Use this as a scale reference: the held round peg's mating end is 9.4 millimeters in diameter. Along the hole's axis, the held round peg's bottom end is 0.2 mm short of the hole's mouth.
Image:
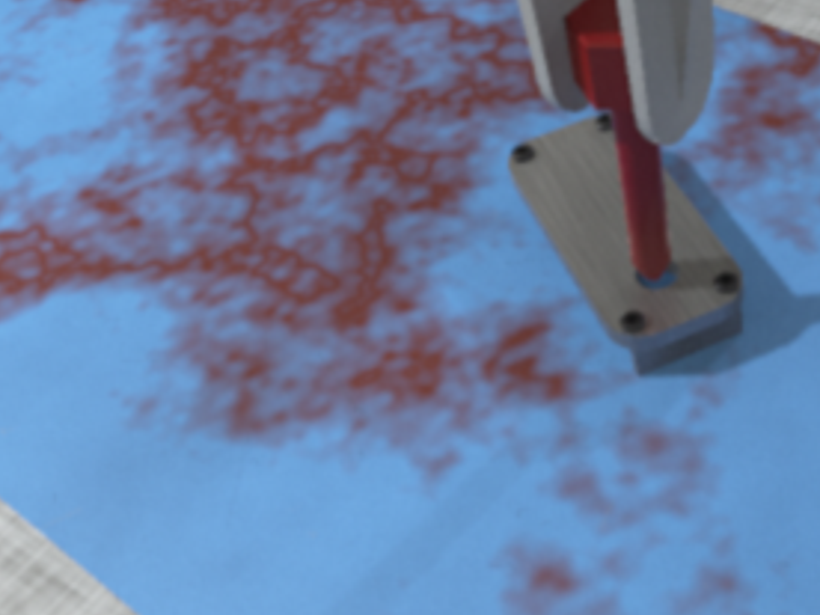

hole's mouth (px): [656, 273]
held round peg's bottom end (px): [653, 276]
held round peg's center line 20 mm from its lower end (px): [645, 209]
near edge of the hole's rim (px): [659, 288]
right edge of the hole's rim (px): [679, 270]
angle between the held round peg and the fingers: 1°
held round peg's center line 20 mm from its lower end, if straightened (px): [644, 210]
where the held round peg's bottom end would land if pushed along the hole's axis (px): [653, 276]
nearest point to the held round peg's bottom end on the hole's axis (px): [656, 272]
